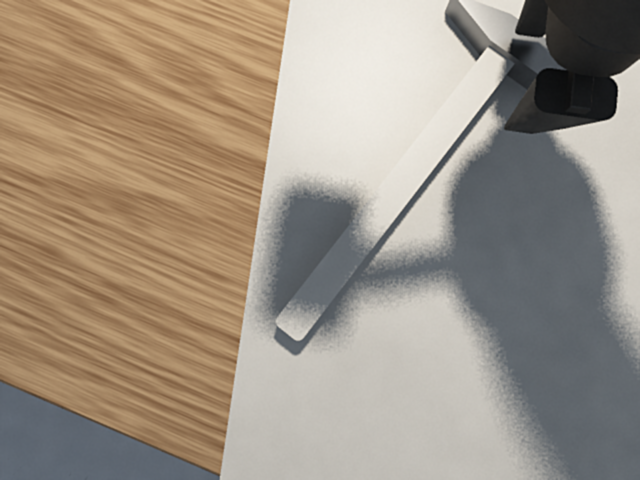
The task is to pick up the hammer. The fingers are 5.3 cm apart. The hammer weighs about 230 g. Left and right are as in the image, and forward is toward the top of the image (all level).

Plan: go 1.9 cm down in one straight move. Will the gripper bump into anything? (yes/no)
yes
